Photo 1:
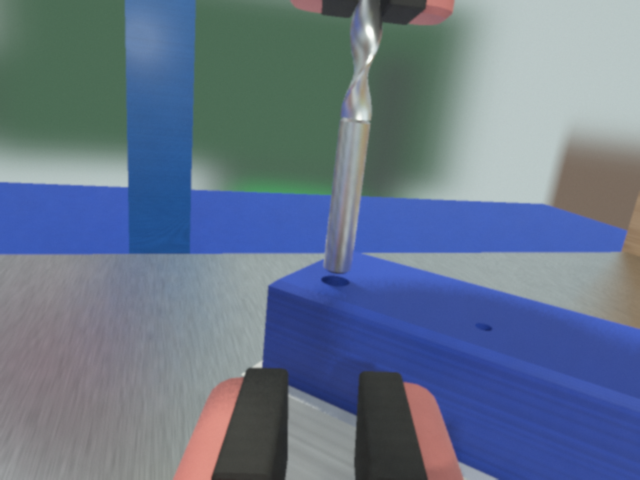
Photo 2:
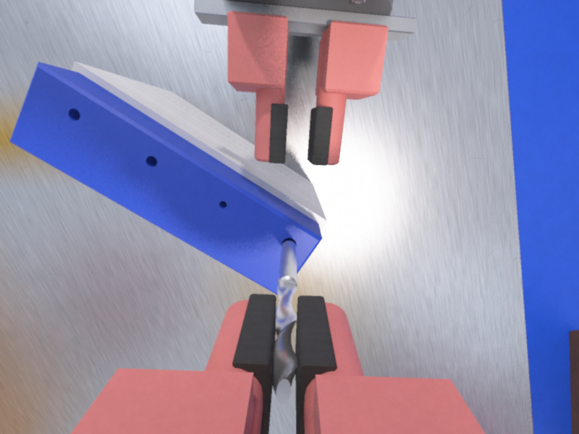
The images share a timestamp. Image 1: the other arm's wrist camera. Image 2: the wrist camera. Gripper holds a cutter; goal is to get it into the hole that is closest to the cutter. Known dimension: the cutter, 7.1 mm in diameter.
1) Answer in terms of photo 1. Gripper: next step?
It's lined up and straight, so push it straight in.
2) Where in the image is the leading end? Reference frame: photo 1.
(336, 270)
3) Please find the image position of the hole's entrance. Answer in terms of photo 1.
(335, 280)
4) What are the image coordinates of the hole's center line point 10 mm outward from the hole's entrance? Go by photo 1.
(339, 243)
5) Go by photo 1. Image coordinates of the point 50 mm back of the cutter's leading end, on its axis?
(362, 57)
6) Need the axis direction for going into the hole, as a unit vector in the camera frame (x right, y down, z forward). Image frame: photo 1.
[-0.11, 0.95, 0.29]
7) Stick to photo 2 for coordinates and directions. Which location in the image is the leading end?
(288, 247)
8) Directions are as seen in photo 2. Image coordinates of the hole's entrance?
(289, 244)
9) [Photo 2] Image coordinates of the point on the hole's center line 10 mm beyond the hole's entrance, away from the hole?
(288, 252)
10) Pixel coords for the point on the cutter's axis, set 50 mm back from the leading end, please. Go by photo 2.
(286, 306)
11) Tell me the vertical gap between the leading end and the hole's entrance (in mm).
2.9 mm
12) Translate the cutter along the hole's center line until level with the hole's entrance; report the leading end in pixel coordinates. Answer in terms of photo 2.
(288, 244)
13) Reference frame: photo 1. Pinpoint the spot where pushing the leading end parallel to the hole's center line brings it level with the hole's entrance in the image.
(335, 280)
